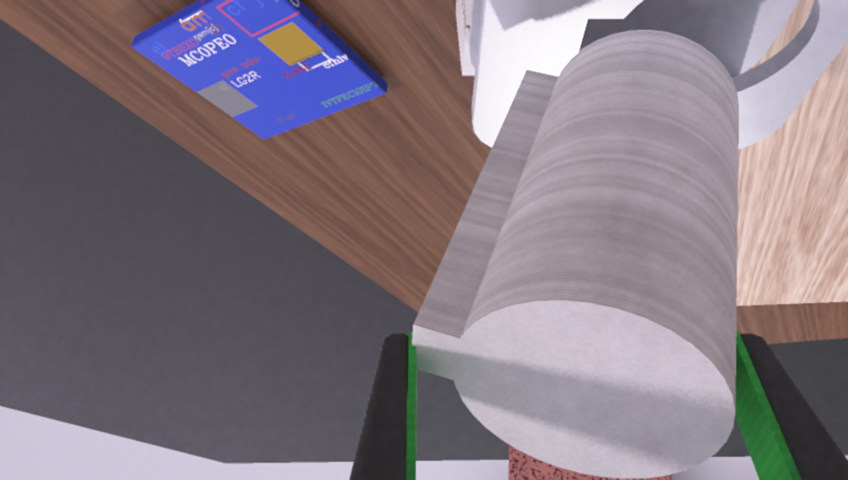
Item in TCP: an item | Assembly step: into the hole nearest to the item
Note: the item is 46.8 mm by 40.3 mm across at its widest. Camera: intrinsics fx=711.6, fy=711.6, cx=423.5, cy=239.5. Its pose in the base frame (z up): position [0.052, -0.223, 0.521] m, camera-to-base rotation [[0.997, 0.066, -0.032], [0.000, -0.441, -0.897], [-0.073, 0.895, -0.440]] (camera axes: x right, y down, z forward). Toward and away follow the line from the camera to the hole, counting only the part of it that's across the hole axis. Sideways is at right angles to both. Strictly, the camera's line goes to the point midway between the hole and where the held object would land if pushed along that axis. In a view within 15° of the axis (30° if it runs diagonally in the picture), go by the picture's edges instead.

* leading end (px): (639, 115)
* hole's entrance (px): (709, 42)
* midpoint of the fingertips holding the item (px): (569, 347)
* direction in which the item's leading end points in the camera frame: [0.31, -0.65, 0.69]
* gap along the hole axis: 16.1 mm
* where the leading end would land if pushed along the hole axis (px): (630, 58)
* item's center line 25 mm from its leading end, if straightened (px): (656, 214)
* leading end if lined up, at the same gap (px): (722, 100)
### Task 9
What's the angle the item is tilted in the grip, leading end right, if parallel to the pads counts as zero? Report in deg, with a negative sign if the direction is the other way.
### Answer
18
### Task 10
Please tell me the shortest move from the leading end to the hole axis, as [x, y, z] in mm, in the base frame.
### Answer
[16.2, 5.3, -1.2]
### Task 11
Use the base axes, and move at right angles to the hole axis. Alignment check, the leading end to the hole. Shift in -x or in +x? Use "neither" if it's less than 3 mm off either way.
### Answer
+x
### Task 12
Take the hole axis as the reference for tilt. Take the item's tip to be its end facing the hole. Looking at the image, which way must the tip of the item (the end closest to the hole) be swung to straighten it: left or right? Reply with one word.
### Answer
left
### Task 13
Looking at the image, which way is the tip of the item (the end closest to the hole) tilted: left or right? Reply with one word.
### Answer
right
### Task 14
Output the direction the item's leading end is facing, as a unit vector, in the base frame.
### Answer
[0.25, -0.34, -0.91]
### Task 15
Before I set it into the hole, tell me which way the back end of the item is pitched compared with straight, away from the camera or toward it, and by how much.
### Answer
Toward the camera by 26°
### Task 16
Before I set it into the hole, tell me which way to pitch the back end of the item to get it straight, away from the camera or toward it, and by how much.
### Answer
Away from the camera by 26°
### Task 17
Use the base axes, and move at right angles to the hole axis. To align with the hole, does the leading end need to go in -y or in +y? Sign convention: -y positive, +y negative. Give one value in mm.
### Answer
-5.3
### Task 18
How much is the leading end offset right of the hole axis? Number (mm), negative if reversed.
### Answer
-17.1
